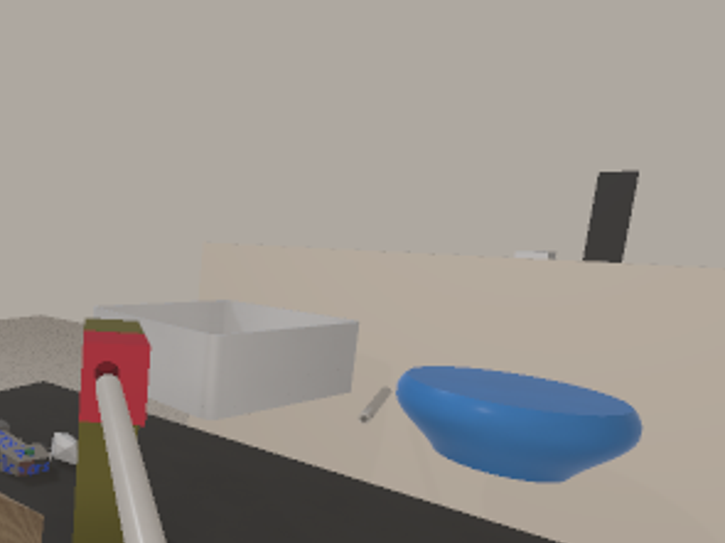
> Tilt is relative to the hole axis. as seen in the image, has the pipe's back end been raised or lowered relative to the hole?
it's been lowered.

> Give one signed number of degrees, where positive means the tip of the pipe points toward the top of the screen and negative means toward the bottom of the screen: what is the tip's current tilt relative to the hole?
11

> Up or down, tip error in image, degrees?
Up 11°

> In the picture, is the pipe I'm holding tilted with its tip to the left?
Yes

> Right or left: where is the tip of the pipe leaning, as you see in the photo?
left

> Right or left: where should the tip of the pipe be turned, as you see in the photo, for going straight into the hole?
right

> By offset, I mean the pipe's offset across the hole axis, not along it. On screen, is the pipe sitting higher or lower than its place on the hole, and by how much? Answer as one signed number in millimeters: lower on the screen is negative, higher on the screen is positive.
+2.8 mm

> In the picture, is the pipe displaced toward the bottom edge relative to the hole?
No

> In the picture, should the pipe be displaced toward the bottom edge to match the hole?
Yes
